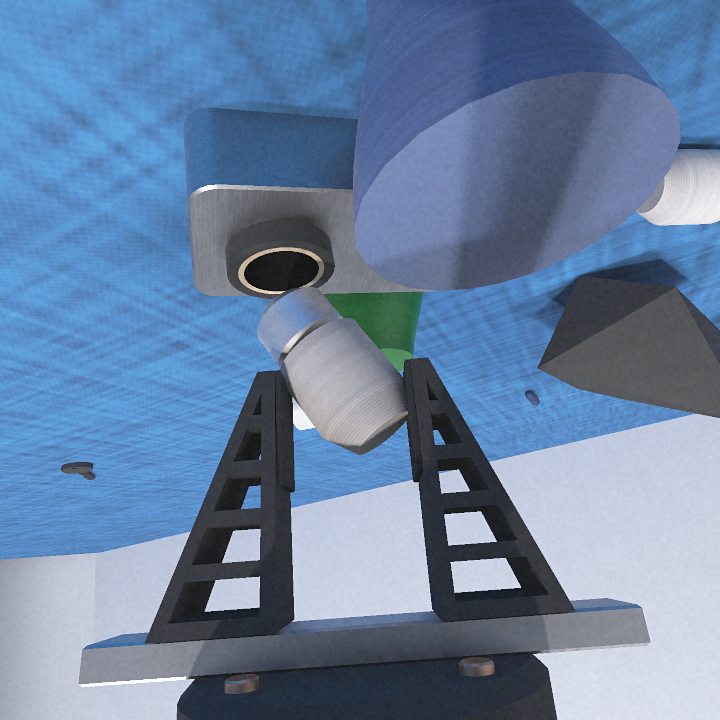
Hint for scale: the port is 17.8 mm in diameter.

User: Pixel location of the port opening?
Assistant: (281, 272)
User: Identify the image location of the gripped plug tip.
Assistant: (284, 308)
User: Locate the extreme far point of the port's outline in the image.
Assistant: (284, 290)
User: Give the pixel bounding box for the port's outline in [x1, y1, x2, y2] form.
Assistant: [244, 250, 318, 291]
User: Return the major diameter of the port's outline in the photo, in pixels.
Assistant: 75 px
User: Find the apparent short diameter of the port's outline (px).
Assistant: 40 px
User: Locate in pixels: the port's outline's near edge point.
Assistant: (279, 251)
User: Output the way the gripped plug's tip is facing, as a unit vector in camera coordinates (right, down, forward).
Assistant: [-0.60, -0.72, 0.36]
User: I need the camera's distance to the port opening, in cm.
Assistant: 12.5 cm
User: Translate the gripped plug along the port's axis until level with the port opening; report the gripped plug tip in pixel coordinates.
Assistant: (279, 268)
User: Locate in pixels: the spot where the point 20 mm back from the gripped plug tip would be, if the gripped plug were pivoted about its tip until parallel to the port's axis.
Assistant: (295, 390)
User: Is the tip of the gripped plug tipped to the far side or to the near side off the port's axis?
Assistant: far side
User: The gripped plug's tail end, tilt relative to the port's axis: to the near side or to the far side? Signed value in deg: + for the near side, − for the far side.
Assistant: +6
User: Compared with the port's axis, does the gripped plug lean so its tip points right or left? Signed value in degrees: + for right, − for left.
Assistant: -27
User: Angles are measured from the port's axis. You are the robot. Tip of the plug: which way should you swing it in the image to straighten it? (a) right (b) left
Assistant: a
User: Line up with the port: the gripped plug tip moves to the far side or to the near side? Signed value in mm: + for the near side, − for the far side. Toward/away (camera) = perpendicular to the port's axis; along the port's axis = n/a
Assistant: -1.9
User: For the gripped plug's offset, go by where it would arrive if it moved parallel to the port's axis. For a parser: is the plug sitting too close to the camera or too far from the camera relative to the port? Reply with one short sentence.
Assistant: It is too close to the camera.
